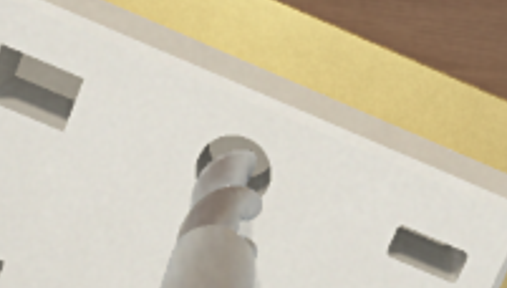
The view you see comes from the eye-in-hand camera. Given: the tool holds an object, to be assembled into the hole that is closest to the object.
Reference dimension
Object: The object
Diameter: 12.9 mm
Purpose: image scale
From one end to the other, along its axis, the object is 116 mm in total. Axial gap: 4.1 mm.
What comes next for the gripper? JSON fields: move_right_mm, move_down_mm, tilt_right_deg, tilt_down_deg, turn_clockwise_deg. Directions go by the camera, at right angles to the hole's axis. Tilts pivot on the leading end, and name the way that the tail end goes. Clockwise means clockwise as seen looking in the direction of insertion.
{"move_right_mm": -0.1, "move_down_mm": 0.0, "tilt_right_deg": -2, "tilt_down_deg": 1, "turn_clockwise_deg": 0}
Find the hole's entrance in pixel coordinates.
[233, 172]
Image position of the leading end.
[232, 177]
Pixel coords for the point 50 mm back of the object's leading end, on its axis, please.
[218, 242]
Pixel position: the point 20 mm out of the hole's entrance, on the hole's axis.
[224, 196]
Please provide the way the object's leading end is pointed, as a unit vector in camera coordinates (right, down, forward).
[-0.03, -0.26, 0.97]
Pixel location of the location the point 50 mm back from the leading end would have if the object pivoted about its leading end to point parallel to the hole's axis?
[208, 245]
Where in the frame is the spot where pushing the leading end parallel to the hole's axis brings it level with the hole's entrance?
[233, 172]
